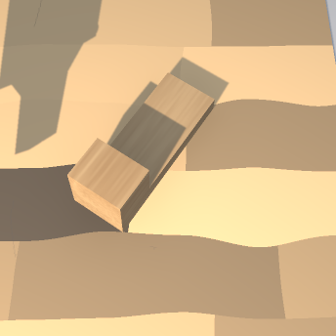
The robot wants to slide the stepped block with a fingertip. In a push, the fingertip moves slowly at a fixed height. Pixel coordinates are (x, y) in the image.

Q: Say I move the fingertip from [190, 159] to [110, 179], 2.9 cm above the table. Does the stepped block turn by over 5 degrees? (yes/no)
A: yes
